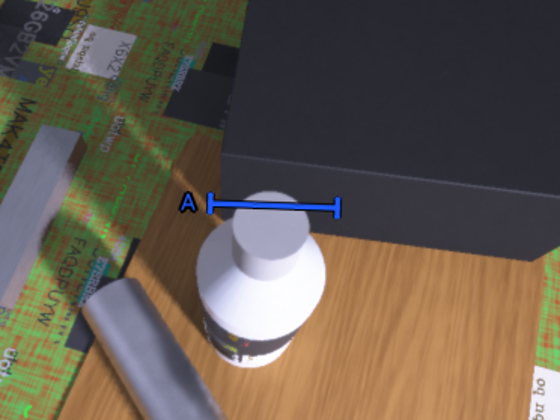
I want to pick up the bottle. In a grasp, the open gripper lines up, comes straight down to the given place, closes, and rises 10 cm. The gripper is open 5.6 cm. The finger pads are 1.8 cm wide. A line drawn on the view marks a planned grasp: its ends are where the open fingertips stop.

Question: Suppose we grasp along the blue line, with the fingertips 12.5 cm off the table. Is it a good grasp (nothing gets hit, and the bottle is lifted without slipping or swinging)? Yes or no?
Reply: No
